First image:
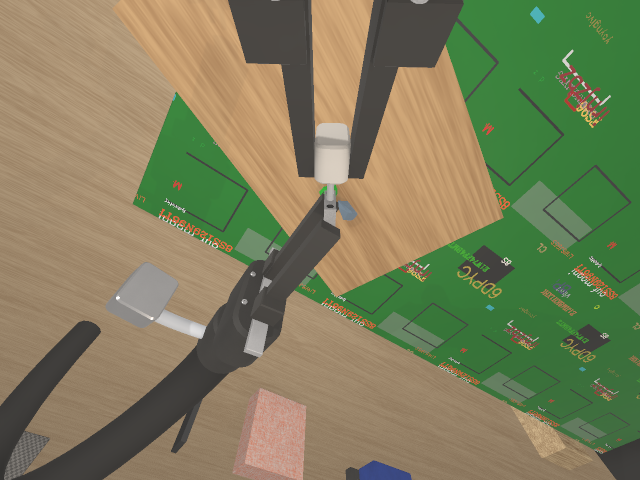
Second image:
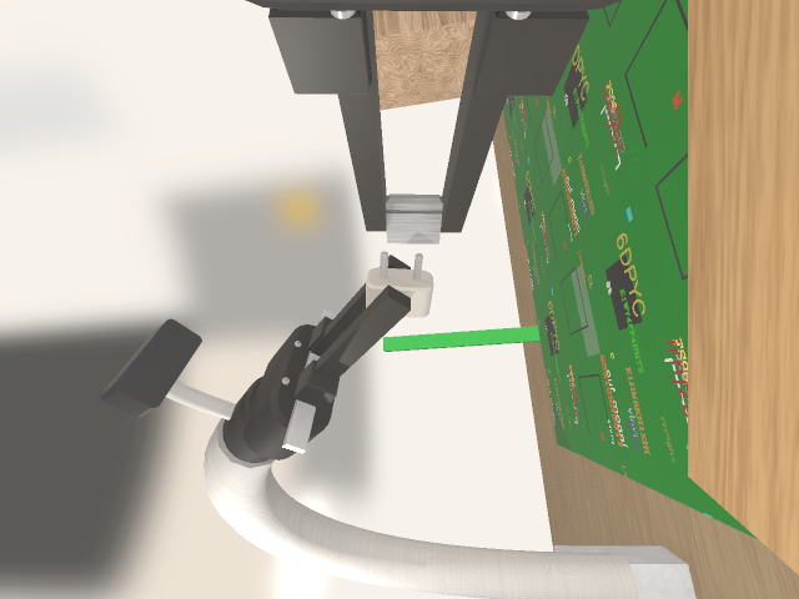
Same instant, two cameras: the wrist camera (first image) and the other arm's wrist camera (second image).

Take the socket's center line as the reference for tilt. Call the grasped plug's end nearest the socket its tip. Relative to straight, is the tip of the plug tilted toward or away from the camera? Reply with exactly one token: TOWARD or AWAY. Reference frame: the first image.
AWAY
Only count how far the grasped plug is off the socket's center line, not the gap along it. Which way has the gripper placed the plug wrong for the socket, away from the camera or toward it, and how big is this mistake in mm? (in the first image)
Toward the camera, 5.8 mm.
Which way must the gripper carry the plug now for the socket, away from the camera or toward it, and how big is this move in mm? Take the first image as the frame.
Away from the camera, 5.8 mm.
